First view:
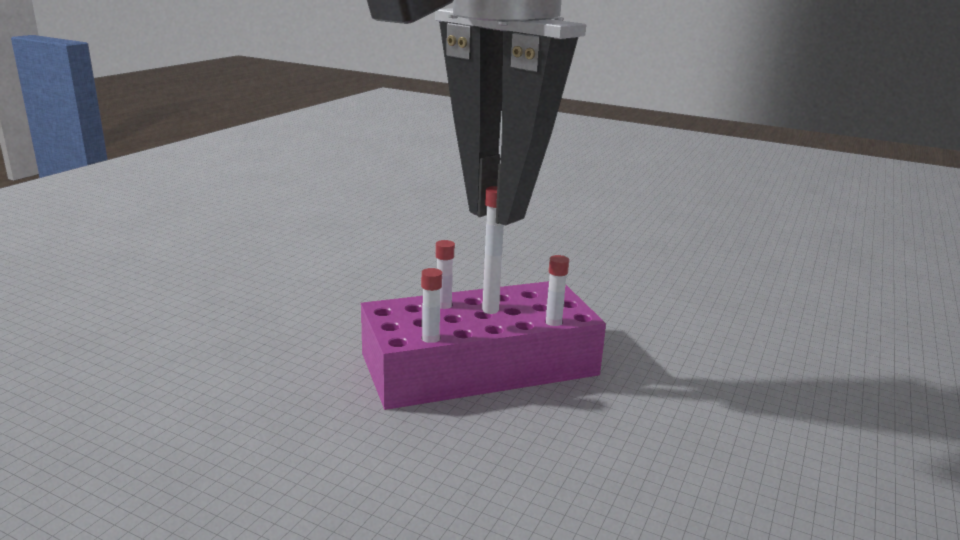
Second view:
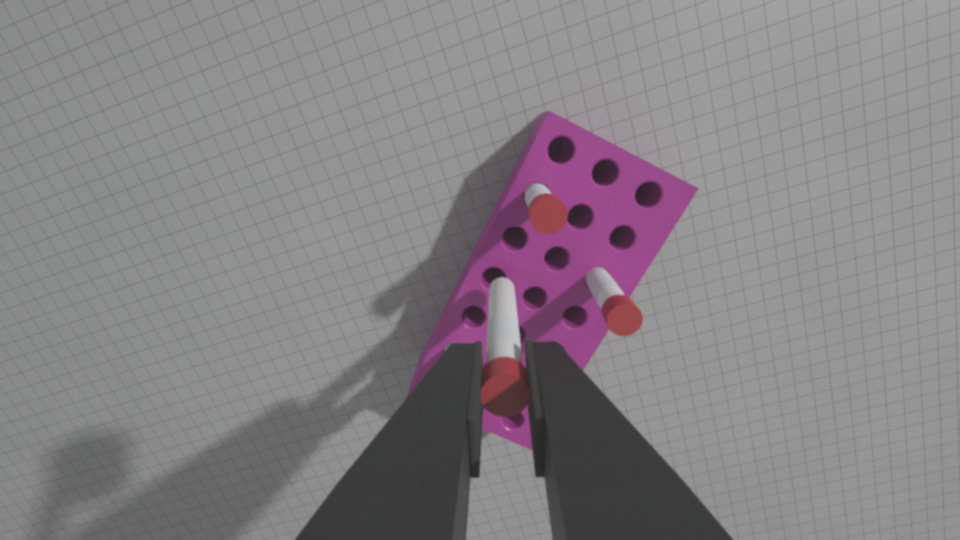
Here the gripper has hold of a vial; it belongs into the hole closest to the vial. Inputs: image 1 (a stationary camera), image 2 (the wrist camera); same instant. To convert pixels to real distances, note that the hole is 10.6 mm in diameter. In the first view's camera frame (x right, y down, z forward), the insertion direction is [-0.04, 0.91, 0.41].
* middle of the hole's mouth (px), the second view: [493, 279]
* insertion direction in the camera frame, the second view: [0.03, -0.30, 0.95]
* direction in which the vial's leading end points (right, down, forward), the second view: [0.04, -0.30, 0.95]

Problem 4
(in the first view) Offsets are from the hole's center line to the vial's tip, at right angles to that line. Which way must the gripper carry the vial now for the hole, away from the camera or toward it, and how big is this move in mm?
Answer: Toward the camera, 2 mm.

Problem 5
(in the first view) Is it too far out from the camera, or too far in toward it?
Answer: Too far out from the camera, 2 mm.
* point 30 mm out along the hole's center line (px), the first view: [496, 285]
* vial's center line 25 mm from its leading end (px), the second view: [502, 312]
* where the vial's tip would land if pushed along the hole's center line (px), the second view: [501, 279]
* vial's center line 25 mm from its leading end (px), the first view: [492, 273]
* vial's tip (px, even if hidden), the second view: [502, 288]
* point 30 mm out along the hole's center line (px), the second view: [492, 305]
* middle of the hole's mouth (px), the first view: [494, 329]

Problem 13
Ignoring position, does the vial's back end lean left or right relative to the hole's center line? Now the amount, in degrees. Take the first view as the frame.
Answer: 0°
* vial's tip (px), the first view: [490, 310]
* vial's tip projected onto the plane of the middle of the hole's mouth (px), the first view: [489, 327]
